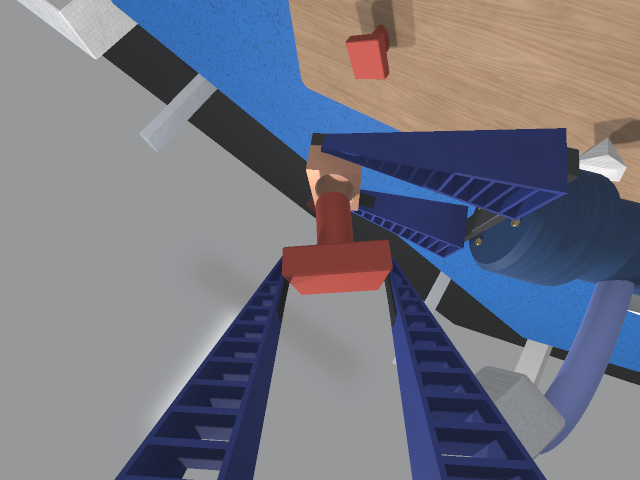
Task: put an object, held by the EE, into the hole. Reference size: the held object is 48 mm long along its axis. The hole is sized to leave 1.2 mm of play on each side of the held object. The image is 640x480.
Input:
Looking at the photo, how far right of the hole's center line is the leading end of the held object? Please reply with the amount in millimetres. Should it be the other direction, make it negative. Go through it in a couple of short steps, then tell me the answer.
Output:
Leading end at [332, 207], hole at [335, 192]
Gap along the axis ≈ 10.4 mm
Pushed straight in, it lands at [334, 192]
Its miss has a component of 0.1 px left
Scale that way ≈ 1.58 px/mm
Offset = 0.1 / 1.58 = 0.1 mm
Final answer: -0.1
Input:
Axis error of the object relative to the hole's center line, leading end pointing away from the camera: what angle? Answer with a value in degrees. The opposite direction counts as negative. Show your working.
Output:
If it were straight, the object would be seen about 63° from end-on
It's seen about 61° from end-on
Its back end leans 63 - 61 = 2° towards the camera, so its leading end points away from the camera
Final answer: +2
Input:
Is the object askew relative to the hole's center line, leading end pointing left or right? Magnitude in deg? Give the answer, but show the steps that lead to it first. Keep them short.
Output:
Leading end at [332, 207]
30 mm back along its center line: [336, 253]
If it were straight, that would be at [326, 253]
The difference has a component of 9.5 px right
At about 1.73 px/mm, that's 9.5 / 1.73 = 5.5 mm
Its back end leans asin(5.5 / 30) = 11° that way, so its leading end points left
Final answer: left, 11 deg
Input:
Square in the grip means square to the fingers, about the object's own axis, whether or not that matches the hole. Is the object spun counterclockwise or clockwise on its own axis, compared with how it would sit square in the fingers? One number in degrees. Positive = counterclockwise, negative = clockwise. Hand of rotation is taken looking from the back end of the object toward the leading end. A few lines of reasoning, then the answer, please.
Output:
Across its leading end, its midline runs from [316, 208] to [349, 206]
Square in the fingers, that would run from [315, 208] to [349, 206]
So it's rolled about 2° counterclockwise
Final answer: +2
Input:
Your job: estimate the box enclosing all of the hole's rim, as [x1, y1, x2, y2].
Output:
[316, 175, 353, 206]
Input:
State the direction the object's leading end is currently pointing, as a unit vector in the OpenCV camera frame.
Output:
[-0.05, -0.93, 0.37]
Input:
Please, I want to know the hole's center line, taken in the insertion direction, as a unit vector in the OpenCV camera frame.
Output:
[0.13, -0.93, 0.33]
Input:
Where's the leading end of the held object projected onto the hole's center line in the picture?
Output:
[333, 207]
